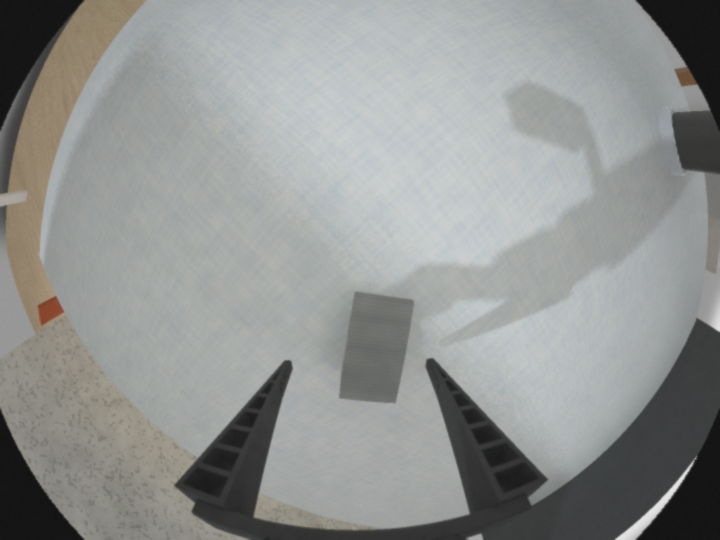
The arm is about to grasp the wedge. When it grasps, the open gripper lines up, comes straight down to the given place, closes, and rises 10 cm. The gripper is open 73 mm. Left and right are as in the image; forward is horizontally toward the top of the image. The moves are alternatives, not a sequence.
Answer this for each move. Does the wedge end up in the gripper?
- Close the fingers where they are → Yes
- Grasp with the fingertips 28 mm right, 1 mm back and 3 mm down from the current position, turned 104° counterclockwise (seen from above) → No
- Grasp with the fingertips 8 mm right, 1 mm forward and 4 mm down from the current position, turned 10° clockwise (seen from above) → Yes
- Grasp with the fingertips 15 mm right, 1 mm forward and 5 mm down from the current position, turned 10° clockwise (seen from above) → Yes
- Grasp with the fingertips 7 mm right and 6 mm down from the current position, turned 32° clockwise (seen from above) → Yes
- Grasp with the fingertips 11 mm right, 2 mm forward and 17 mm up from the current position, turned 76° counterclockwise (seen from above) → No
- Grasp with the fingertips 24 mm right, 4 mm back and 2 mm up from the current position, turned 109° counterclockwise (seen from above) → No
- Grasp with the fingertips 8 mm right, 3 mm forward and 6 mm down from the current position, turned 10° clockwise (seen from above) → Yes
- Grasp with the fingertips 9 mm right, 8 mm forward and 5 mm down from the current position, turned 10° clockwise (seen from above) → Yes
